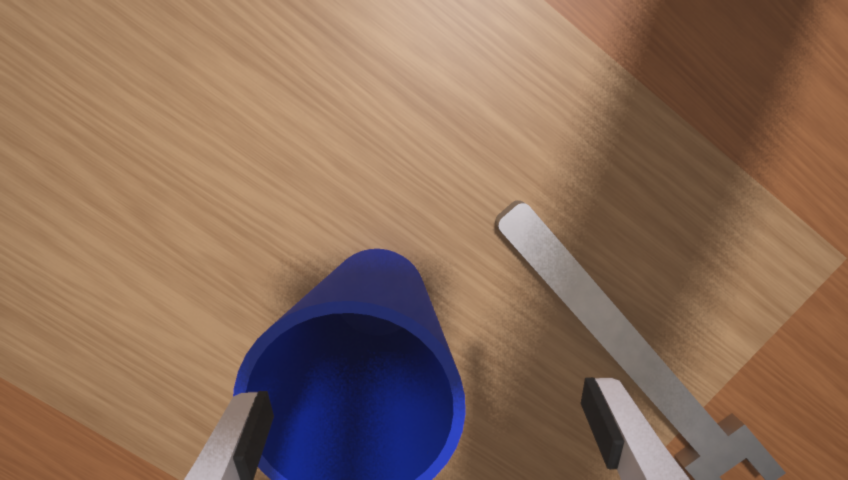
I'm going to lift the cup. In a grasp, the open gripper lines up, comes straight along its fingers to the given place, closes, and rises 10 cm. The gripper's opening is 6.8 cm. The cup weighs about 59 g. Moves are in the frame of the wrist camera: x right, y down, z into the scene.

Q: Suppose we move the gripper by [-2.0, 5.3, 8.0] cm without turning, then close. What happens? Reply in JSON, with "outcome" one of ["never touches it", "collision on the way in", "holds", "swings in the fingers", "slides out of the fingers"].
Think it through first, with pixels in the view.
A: Open fingertips: [286, 466] and [461, 459]
Their height above the table: 6.2 cm
Way in: clear.
Between the pads: nothing. They close 1.4 cm to the side of it.
Answer: {"outcome": "never touches it"}
